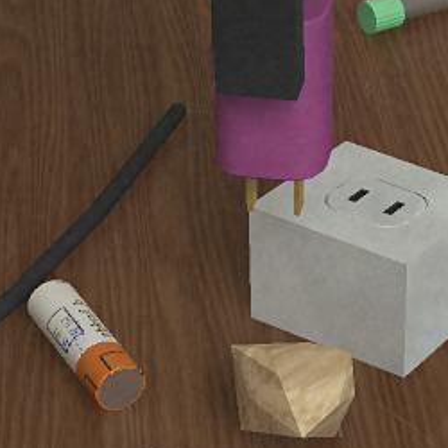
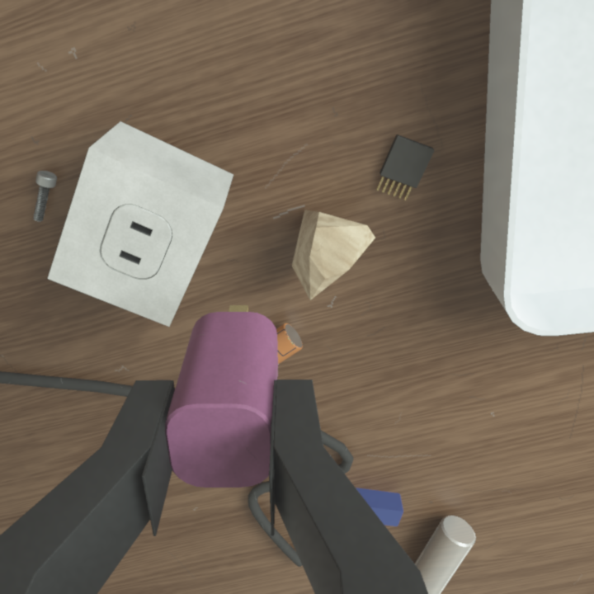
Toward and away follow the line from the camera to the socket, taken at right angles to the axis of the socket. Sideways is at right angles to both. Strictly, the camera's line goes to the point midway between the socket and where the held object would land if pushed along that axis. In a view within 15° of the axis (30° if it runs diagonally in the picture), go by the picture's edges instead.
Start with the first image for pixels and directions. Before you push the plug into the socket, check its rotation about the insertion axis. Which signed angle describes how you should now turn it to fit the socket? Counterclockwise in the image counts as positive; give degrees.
-27°

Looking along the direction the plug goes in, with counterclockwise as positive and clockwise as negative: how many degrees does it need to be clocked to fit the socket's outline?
-27°

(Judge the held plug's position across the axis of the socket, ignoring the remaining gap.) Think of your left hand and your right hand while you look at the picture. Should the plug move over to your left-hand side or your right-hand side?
It should move over to the right-hand side.

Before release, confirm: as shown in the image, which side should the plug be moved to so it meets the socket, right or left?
Right

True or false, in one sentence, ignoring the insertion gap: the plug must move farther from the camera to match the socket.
True, it must move farther from the camera.

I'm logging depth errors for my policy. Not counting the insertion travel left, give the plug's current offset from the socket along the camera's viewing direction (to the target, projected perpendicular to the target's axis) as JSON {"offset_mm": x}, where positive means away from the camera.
{"offset_mm": -34.5}
